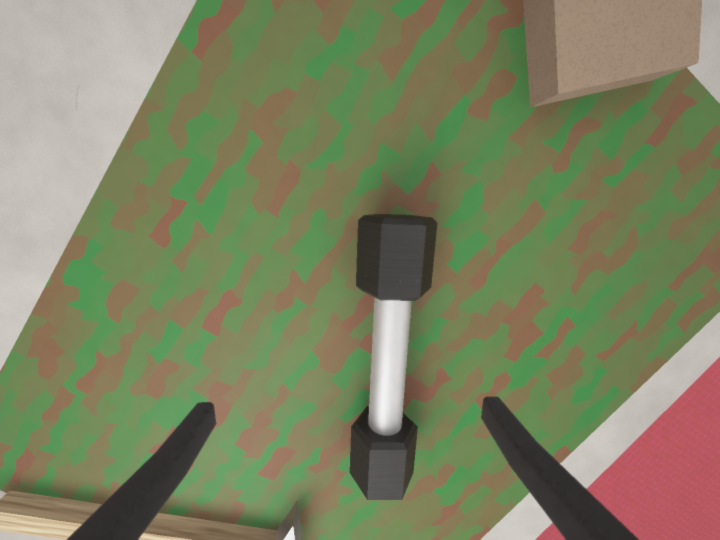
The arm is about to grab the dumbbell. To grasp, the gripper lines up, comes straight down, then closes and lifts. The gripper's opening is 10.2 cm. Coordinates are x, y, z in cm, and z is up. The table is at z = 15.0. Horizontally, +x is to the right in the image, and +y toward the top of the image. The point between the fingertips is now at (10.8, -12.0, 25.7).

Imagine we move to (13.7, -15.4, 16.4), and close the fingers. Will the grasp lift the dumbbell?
Yes

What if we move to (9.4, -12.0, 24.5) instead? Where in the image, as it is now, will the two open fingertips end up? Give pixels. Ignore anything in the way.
(195, 395) and (437, 390)

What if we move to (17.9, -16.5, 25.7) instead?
(398, 501) and (633, 494)
